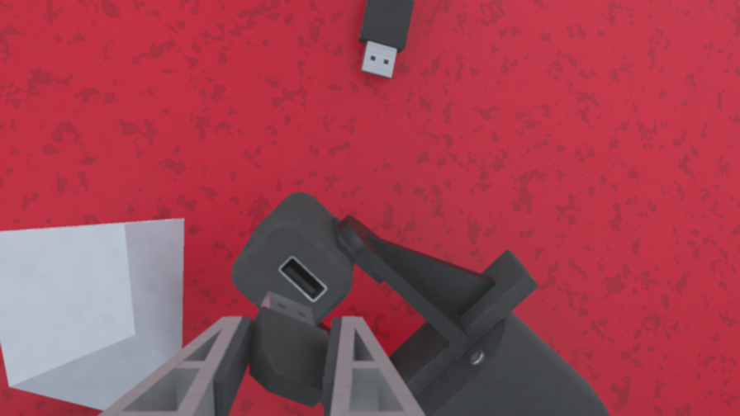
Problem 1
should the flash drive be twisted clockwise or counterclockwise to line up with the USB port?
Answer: clockwise
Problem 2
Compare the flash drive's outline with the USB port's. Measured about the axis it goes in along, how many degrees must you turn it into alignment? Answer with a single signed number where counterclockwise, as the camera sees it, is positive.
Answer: -17 degrees
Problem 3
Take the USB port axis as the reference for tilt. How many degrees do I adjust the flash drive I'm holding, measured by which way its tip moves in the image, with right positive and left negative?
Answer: 11°
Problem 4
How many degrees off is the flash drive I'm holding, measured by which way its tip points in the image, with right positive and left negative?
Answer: -11°
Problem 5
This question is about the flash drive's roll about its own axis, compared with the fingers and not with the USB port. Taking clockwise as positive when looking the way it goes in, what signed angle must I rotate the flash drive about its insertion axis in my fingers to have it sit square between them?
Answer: -29°
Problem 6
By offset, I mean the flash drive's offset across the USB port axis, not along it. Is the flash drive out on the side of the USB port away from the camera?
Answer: Yes
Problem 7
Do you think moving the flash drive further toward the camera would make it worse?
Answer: No
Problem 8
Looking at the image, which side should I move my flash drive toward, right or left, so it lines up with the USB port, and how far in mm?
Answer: Right, 1.9 mm
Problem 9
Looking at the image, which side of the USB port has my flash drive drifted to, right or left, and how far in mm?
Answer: Left, 1.9 mm
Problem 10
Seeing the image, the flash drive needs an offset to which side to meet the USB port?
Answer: The right
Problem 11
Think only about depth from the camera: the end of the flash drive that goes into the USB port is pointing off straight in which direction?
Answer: Toward the camera
